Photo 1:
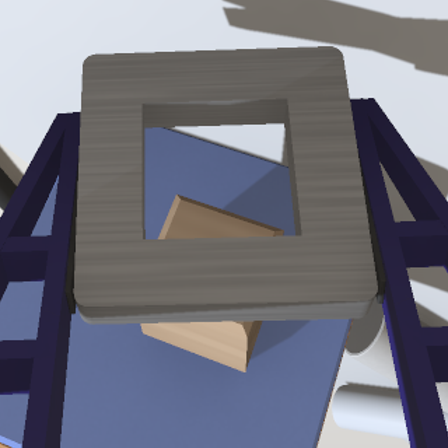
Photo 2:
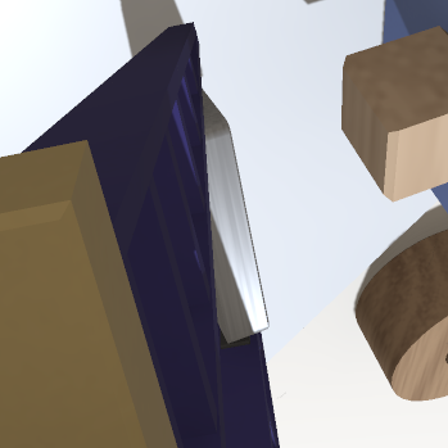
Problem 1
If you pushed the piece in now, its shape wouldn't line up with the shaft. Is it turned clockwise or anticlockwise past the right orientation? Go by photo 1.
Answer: It's turned anticlockwise past it.

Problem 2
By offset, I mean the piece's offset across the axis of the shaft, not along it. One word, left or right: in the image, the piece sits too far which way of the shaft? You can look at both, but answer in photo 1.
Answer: right

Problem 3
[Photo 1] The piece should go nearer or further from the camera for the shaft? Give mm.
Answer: Further, 1 mm.
